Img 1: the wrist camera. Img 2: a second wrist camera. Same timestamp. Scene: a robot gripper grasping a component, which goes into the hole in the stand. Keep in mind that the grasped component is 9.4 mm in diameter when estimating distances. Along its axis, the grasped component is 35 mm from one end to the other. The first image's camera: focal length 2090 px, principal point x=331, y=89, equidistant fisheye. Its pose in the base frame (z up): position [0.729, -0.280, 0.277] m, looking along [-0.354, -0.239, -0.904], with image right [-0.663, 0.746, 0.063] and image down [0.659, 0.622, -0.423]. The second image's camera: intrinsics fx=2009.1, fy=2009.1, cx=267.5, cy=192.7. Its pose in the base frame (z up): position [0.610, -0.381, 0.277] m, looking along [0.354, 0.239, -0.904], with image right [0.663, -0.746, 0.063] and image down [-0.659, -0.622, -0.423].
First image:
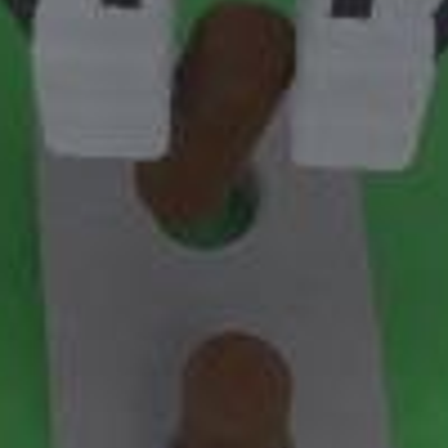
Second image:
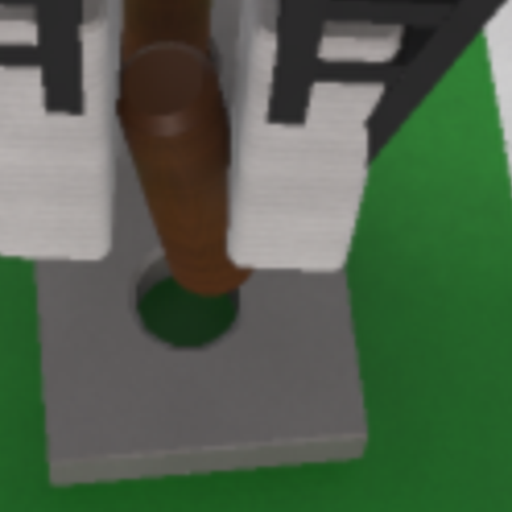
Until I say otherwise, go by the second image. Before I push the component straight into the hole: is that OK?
No. Swing the component's top 10 deg right and 2 deg to the near side, pivoting on its tip. Shift the component 2.4 mm left and 1.5 mm to the near side. Then slide it straight in.
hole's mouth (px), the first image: x=205, y=196
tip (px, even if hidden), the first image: x=179, y=181
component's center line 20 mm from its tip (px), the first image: x=216, y=107
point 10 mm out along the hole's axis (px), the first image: x=206, y=157
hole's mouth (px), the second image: x=188, y=295
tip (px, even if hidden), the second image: x=214, y=258
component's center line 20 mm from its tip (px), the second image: x=187, y=163
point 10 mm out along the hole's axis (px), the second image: x=190, y=257
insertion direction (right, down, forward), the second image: [-0.06, 0.42, 0.90]
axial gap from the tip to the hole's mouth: 6.9 mm
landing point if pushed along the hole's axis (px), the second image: x=212, y=284
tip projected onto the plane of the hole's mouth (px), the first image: x=179, y=208
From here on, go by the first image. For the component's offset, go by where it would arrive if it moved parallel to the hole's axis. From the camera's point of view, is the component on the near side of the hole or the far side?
The near side.
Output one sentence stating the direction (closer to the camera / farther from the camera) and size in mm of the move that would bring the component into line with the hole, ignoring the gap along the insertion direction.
Move it 1.3 mm farther from the camera.
